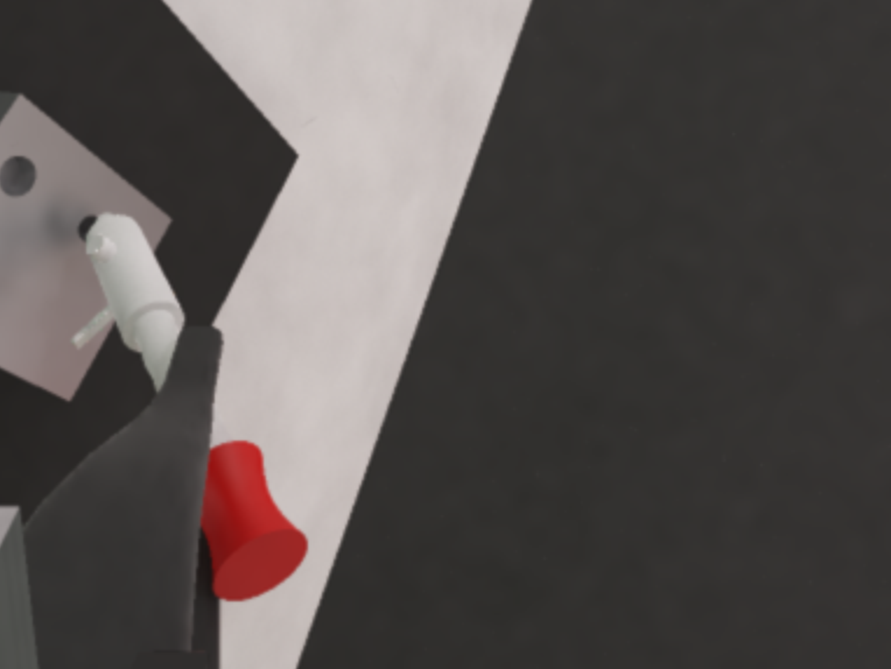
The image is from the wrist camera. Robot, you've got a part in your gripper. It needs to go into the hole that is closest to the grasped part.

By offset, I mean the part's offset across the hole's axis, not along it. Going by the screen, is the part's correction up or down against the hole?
The correction is down on the screen.
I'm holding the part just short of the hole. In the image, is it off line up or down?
up
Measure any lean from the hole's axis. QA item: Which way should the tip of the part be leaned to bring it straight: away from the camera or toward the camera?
The tip should be leaned 11.6° toward the camera.
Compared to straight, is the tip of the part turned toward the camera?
No
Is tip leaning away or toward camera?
away
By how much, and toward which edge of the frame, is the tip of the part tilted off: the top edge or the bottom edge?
26.7° toward the top edge
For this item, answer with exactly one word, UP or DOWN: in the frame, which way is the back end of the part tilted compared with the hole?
DOWN
